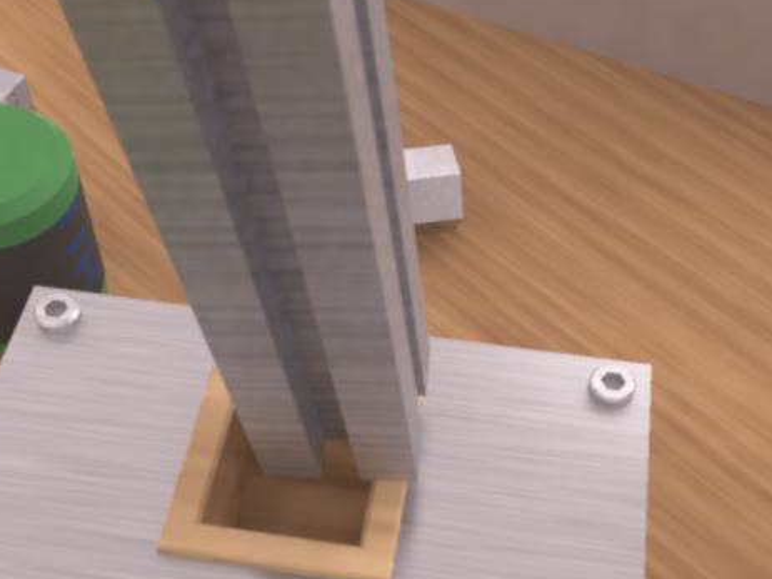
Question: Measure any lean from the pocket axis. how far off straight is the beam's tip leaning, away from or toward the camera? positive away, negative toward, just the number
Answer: +5°

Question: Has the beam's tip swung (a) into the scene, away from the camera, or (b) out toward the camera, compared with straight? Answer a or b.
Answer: a

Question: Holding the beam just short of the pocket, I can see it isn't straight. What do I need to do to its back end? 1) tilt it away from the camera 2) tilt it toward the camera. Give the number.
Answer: 1

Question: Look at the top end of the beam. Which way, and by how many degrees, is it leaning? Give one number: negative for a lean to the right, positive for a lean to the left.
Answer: +8°

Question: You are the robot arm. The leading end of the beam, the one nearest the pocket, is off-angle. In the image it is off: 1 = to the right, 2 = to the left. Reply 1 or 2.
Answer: 1

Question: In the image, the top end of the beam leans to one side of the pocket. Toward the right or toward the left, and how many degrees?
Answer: Toward the left, 8°

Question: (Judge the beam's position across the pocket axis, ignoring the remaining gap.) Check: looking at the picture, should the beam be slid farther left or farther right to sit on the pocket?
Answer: Farther left

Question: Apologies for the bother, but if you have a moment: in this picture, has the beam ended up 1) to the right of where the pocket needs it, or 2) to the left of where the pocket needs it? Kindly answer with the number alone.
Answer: 1

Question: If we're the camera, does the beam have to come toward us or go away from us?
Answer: toward us

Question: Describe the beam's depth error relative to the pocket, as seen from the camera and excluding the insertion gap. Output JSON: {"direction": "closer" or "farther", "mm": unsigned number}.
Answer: {"direction": "farther", "mm": 5.6}

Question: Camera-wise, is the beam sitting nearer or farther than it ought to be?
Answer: farther

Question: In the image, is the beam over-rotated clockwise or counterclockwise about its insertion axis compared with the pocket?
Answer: counterclockwise

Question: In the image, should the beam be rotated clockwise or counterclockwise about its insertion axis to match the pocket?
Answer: clockwise

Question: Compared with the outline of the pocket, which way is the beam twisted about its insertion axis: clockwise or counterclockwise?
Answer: It's twisted counterclockwise.
